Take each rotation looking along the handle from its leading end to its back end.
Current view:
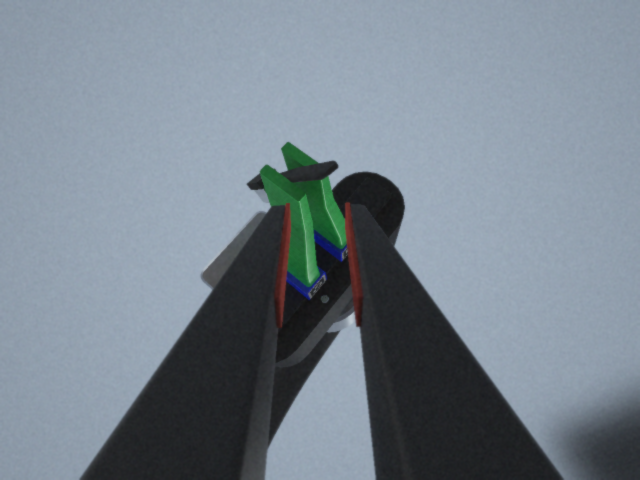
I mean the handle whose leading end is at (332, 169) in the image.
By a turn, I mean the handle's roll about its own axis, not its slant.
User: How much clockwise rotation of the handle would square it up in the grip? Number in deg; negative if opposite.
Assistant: -8
